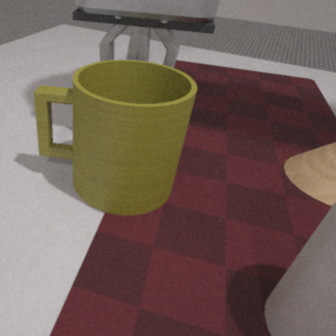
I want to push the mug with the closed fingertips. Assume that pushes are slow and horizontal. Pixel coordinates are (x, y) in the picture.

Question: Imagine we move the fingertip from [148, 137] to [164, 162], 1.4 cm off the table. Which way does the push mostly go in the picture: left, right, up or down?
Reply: down

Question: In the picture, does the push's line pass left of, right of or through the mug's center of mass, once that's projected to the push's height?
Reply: Right of it

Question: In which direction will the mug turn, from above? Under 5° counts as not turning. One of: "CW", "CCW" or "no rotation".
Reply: CW
